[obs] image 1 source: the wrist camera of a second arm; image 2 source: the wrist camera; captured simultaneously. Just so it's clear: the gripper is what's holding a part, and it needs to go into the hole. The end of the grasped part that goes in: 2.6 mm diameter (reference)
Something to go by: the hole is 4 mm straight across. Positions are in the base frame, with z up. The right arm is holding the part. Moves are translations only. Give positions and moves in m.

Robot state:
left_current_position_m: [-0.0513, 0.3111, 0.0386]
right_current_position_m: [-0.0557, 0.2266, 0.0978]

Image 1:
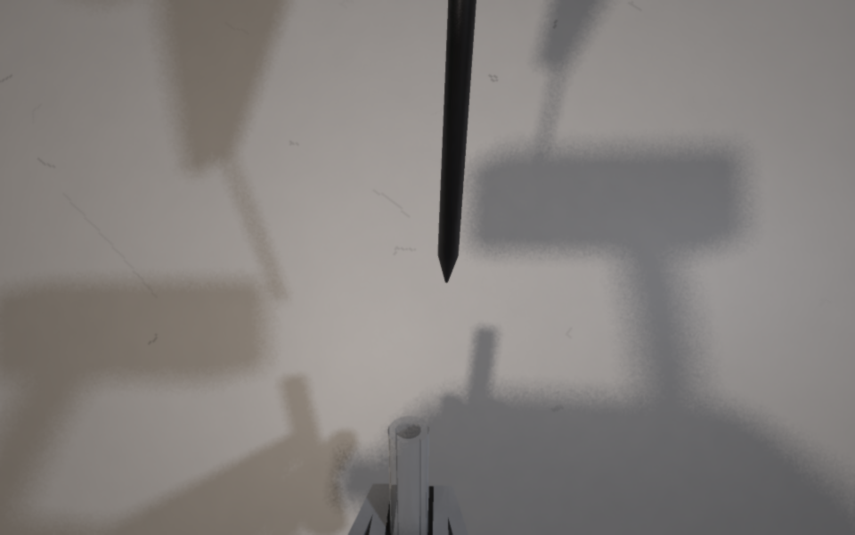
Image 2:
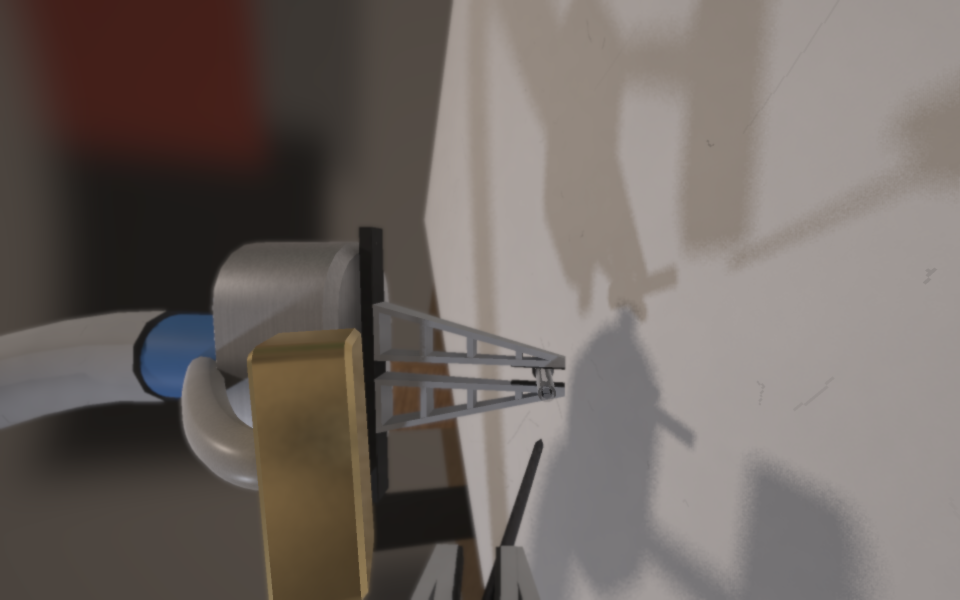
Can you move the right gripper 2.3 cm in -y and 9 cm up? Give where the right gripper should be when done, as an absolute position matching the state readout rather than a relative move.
[-0.0557, 0.2036, 0.1878]
